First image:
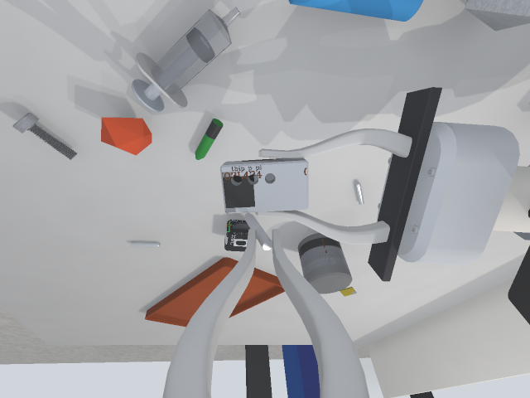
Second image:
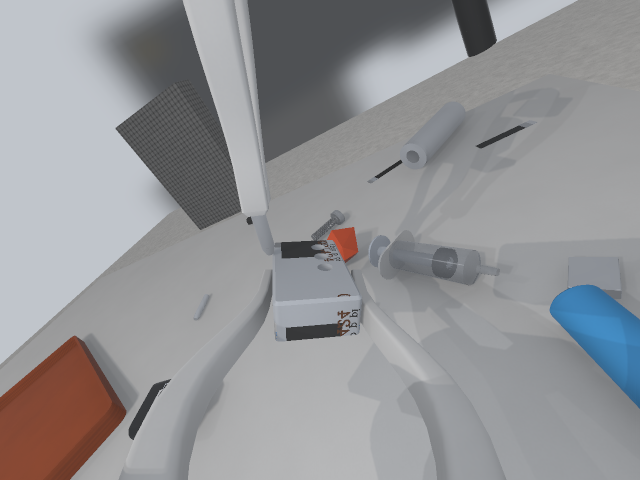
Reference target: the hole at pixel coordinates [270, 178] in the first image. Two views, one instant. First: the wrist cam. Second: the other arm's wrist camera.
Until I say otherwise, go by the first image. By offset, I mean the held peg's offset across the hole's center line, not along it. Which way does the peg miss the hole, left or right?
left

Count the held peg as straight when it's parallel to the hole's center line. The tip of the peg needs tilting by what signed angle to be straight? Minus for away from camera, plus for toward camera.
-6°

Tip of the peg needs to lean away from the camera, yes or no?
Yes

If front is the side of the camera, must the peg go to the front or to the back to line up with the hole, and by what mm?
To the front, 24.4 mm.

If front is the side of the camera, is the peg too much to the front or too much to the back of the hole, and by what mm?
Too much to the back, 24.4 mm.

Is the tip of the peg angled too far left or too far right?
Too far left
